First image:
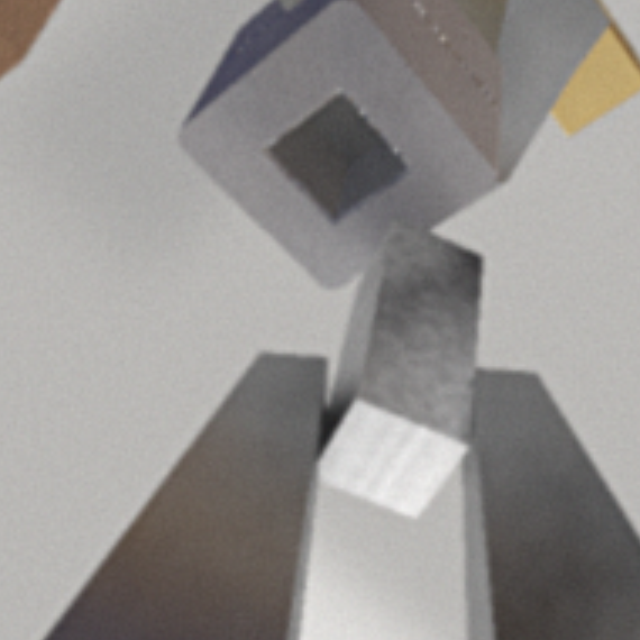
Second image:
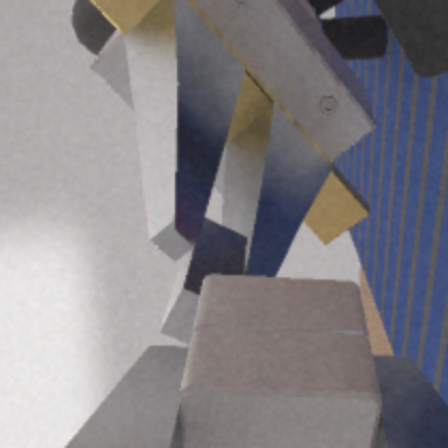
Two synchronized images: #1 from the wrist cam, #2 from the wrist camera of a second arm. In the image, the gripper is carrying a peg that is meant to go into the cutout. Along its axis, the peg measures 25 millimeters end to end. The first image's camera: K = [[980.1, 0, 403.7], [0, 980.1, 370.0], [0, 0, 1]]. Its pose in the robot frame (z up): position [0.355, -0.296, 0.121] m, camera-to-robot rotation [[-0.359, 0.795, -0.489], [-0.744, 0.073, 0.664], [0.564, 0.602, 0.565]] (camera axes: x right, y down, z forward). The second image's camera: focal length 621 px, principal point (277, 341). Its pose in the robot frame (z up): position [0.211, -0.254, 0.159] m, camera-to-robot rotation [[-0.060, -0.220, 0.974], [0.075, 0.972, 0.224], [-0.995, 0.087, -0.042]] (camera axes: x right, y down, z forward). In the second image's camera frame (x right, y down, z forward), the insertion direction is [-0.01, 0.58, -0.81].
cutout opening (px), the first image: (337, 160)
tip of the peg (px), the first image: (419, 272)
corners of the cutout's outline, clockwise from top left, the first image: (265, 150), (340, 92), (408, 169), (333, 221)
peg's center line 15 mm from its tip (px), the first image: (401, 375)
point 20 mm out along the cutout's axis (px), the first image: (296, 290)
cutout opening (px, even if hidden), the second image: (277, 342)
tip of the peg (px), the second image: (198, 322)
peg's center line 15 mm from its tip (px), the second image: (209, 273)
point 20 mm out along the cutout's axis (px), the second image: (278, 274)
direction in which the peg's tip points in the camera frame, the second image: [-0.02, 0.58, -0.81]
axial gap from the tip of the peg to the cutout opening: 3.7 mm
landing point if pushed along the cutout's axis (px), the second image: (195, 337)
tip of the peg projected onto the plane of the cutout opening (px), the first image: (422, 249)

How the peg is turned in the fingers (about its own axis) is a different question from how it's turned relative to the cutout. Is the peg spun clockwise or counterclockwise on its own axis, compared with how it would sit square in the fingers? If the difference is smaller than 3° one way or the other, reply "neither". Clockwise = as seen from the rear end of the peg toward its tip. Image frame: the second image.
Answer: clockwise

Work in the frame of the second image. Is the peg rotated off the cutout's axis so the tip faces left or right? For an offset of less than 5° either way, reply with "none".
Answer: none

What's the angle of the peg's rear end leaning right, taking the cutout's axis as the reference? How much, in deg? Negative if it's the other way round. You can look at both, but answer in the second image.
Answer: 0.9

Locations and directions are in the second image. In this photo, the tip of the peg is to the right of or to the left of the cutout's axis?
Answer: left

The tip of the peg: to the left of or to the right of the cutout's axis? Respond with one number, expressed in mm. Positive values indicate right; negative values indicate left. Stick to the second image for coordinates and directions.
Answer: -12.0

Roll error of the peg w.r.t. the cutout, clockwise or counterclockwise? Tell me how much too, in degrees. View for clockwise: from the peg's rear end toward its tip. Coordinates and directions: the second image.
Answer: counterclockwise, 25.6°
